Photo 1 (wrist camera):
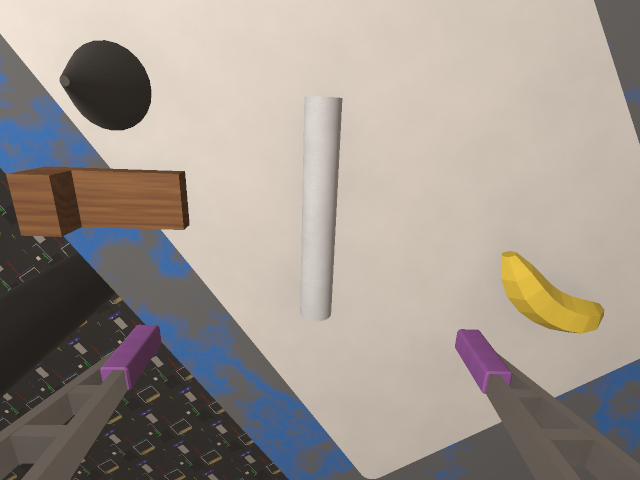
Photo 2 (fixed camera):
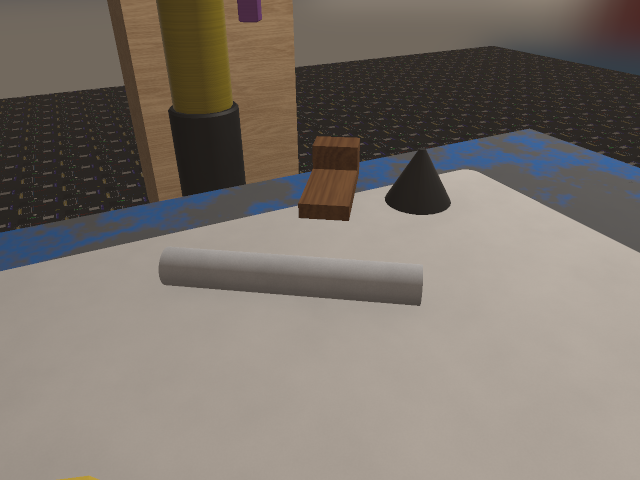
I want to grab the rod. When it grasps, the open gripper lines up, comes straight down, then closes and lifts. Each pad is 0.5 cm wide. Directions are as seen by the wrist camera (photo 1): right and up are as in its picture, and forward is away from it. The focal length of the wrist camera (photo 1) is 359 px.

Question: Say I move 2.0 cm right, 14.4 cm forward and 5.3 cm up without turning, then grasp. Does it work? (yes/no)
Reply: yes

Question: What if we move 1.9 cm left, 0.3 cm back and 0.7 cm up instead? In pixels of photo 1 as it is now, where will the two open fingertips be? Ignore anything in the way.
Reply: (98, 316) and (400, 320)

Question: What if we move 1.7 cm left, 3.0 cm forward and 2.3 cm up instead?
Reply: (152, 260) and (389, 265)
